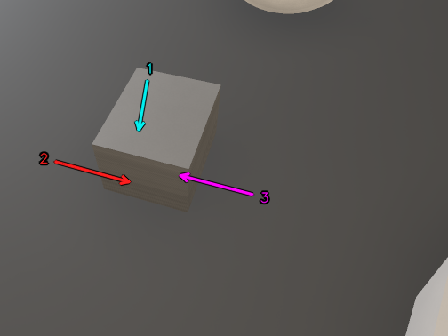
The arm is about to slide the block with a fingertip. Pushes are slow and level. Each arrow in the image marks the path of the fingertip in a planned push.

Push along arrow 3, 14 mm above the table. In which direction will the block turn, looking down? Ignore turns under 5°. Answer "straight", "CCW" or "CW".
CW
